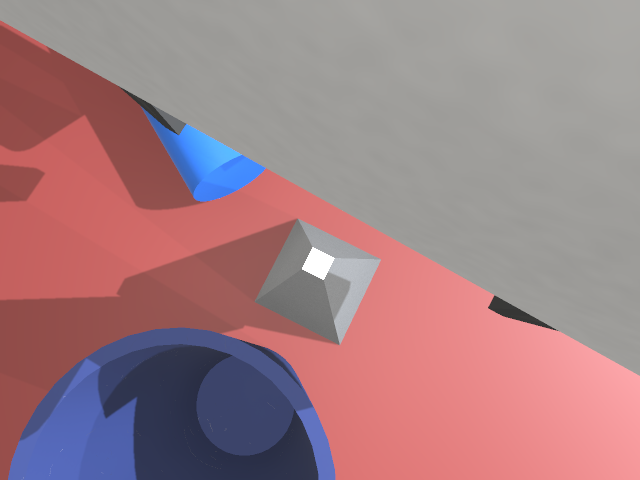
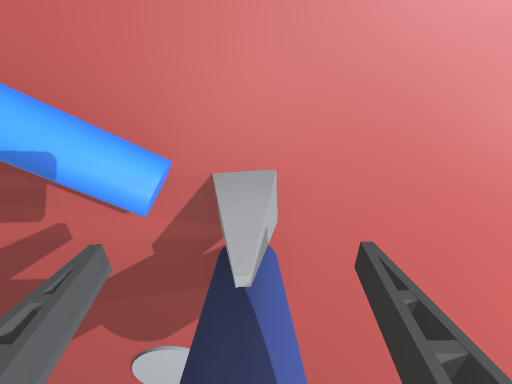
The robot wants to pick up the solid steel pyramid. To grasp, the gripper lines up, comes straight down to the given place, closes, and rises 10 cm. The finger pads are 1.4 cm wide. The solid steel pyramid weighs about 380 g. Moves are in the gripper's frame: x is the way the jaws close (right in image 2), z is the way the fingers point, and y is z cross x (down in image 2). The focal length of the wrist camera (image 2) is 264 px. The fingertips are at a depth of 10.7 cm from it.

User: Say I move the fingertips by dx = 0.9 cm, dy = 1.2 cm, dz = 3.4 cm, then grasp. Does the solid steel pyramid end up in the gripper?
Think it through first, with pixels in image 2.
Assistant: Open fingertips: (161, 227) and (349, 226)
Their height above the table: 4.1 cm
Way in: clear.
The fingers overlap it by 3.0 cm from their tips.
Width at the pads: 2.1 cm
Once gripped, the pads press on it about 15° from head-on.
Weight: about 380 g
Center of mass: (245, 216), 0.6 cm horizontally from the middle of where it's gripped
The pads can hold that.
Answer: Yes.

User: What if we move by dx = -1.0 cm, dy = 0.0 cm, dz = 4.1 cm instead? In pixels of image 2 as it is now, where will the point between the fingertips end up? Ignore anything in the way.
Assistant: (219, 201)

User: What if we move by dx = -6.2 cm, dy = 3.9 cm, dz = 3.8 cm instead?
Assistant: (137, 260)

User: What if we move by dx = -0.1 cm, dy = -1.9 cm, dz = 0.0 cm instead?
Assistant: (225, 217)

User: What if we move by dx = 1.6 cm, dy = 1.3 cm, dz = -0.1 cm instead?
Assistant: (271, 280)

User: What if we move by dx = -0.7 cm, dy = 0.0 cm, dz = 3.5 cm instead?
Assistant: (223, 207)

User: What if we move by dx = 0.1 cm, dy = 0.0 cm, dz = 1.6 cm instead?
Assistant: (236, 230)

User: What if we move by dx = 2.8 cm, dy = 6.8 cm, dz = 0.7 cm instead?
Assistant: (289, 337)

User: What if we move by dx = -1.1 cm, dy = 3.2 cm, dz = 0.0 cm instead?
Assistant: (213, 306)
